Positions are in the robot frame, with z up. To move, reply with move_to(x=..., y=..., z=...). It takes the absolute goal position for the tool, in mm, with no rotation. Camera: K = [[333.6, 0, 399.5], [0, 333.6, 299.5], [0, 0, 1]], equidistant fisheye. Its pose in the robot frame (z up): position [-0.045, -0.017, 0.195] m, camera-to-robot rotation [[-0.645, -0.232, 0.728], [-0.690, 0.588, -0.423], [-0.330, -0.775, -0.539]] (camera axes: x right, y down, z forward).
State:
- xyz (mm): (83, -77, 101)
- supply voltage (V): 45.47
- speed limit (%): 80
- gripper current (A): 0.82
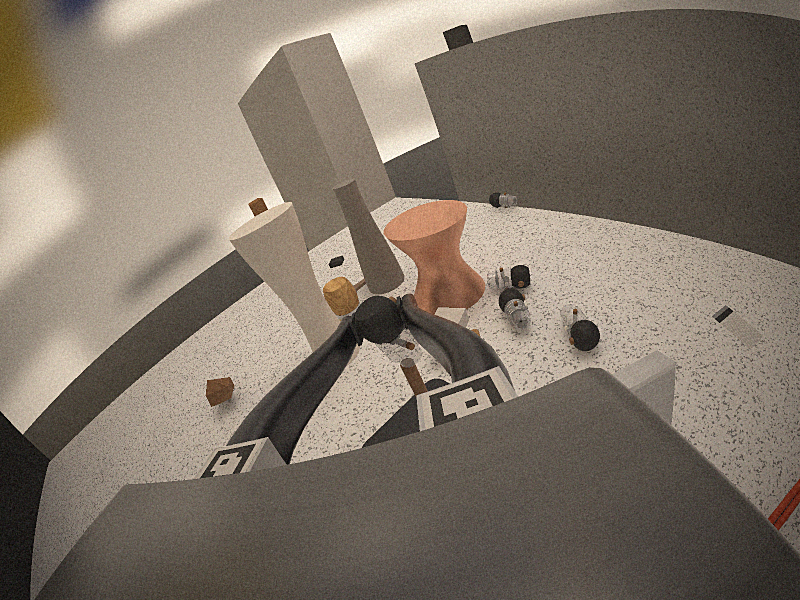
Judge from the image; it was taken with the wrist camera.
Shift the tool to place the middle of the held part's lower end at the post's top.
move_to(x=87, y=-75, z=96)
